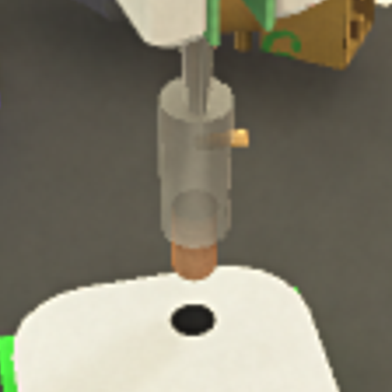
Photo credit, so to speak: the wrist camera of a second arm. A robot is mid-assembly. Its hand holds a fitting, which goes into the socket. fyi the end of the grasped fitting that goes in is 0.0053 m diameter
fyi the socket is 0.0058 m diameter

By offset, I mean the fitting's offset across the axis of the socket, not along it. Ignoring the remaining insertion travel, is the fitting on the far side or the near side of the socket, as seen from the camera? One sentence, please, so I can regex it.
It is on the far side.
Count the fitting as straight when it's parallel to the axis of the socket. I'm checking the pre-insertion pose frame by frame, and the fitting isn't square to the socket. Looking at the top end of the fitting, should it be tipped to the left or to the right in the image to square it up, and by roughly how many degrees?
To the left, about 2°
